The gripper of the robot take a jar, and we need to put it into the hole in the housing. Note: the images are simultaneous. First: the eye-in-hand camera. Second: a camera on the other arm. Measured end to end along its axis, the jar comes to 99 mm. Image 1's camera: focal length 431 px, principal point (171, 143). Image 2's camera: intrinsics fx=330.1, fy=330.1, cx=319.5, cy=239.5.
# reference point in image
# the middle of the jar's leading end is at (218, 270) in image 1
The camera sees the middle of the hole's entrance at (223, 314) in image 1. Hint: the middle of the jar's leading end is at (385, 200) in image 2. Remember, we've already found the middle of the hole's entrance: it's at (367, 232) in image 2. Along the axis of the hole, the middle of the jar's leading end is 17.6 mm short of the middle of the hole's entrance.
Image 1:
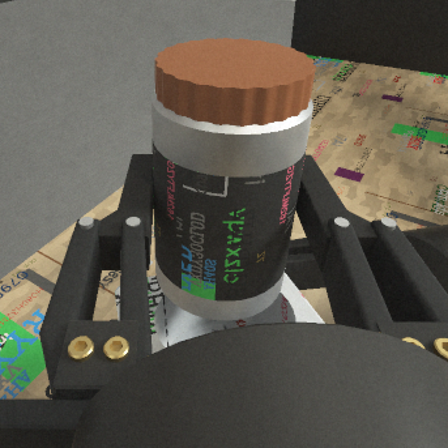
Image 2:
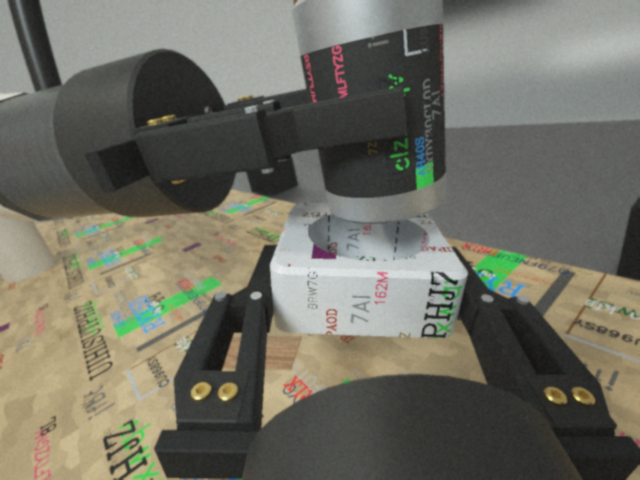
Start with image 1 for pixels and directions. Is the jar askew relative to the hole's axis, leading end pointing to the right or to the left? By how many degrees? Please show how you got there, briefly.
Leading end at (218, 270)
50 mm back along its center line: (224, 178)
If it were straight, that would be at (213, 168)
The difference has a component of 10.8 px to the right
At about 2.48 px/mm, that's 10.8 / 2.48 = 4.4 mm
Its back end leans asin(4.4 / 50) = 5° that way, so its leading end points to the left
=> 5° left

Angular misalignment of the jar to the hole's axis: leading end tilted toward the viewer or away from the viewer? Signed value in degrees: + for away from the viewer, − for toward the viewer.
10

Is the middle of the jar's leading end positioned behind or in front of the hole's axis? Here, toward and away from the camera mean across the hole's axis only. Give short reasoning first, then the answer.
Image 1: leading end at (218, 270), hole at (223, 314)
Image 2: leading end at (385, 200), hole at (367, 232)
Let g be the gap along the axis, d the offset away from image 1's camera, and s the offset to the right in image 1
s ≈ -1.6 mm
In image 1 it looks 18.3 mm out along the axis: 0.76 g + 0.65 d = 18.3
In image 2 it looks 7.7 mm across the axis (right is positive): 0.98 d - 0.18 s = 7.7
Solving: g = 17.6 mm, d = 7.6 mm
=> Behind
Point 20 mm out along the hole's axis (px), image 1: (222, 276)
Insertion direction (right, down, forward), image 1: [0.07, 0.95, 0.32]
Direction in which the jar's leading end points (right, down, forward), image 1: [0.00, 0.87, 0.48]
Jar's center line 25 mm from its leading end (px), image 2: (380, 150)
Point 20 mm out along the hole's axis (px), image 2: (370, 195)
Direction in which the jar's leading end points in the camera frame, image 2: [0.19, 0.88, 0.44]
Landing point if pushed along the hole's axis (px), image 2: (382, 233)
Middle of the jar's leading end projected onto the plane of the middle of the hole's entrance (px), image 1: (219, 303)
